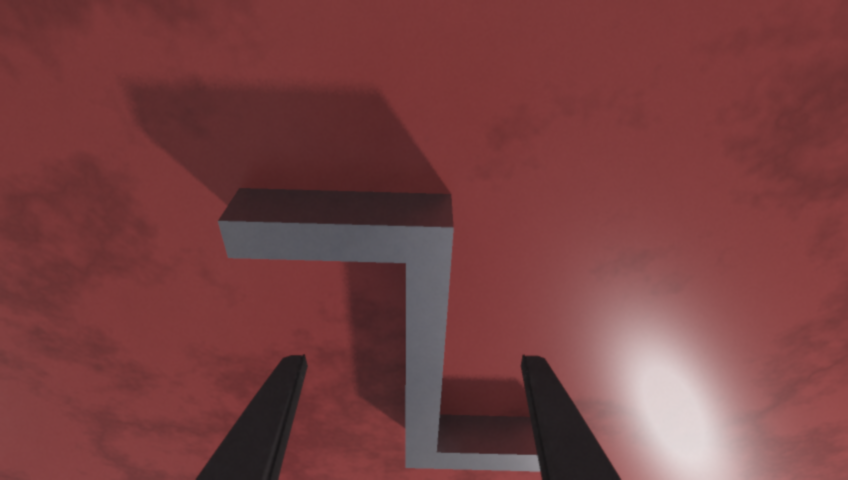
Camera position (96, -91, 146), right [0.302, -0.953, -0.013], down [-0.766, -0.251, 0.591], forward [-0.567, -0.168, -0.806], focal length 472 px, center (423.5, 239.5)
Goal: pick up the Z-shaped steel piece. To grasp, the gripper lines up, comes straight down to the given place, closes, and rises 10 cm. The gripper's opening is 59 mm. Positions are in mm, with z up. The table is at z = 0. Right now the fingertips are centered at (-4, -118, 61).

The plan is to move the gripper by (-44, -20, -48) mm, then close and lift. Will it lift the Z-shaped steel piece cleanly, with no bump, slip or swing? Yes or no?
Yes

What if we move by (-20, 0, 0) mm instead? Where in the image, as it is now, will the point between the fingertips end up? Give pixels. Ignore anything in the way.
(394, 401)

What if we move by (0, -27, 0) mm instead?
(504, 379)
